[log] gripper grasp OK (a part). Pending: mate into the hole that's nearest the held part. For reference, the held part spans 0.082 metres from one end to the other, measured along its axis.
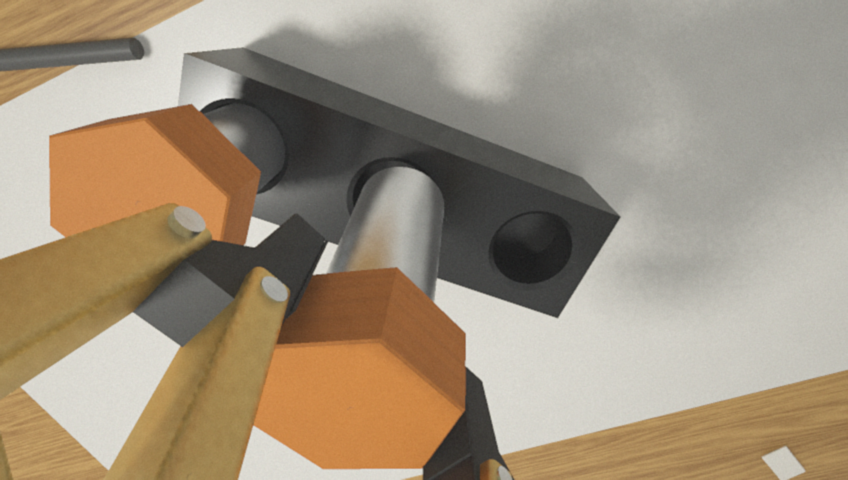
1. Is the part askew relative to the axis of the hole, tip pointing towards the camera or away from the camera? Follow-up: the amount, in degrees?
towards, 9°
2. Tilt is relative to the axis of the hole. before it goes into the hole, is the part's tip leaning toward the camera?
yes
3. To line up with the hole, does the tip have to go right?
no
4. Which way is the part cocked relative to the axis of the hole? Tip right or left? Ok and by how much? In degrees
right, 2°
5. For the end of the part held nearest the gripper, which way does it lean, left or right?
left
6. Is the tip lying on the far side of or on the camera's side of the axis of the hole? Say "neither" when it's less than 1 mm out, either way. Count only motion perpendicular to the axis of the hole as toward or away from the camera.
camera's side
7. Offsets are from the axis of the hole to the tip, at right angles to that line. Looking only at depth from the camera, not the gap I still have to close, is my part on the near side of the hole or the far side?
It's on the near side.
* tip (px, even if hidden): (402,202)
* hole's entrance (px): (393,203)
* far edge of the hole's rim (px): (385,239)
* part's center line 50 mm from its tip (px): (377,300)
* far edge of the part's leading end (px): (396,231)
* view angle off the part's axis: 31°
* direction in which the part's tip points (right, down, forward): [0.09, -0.56, 0.82]
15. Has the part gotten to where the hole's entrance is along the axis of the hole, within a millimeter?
no
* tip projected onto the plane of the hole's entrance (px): (404,194)
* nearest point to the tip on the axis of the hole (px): (391,211)
